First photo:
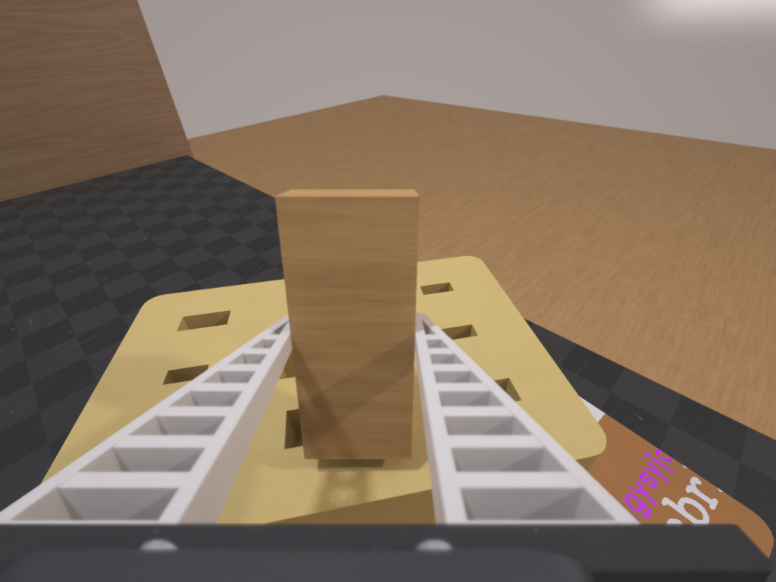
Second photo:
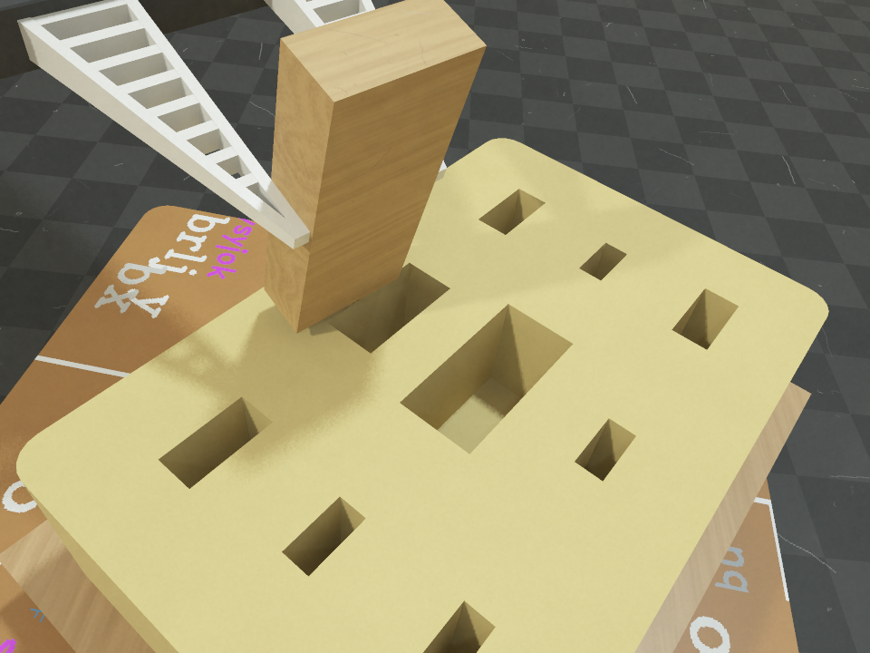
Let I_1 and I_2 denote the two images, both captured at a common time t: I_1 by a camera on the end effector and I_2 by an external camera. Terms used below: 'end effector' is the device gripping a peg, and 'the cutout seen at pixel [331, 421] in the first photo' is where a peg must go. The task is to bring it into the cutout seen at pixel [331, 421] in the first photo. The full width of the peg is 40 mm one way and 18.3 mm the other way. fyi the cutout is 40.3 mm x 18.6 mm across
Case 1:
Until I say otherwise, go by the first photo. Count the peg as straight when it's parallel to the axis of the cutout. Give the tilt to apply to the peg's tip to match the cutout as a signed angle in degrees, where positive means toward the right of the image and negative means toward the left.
+6°

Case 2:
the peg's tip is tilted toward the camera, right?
yes

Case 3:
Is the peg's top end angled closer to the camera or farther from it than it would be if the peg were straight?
It's angled farther from the camera.

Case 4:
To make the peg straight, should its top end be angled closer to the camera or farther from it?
It should be angled closer to the camera.

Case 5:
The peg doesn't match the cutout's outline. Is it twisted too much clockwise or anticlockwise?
clockwise

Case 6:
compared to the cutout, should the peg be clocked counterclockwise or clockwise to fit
counterclockwise

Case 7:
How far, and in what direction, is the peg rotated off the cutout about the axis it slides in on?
10 degrees clockwise

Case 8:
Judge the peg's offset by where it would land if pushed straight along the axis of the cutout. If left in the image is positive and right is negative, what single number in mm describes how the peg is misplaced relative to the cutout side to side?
-9.6 mm

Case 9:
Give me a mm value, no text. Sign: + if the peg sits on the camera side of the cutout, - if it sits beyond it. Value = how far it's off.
16.7

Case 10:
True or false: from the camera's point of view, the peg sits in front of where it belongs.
True

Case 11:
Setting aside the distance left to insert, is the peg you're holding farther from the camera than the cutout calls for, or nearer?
Nearer
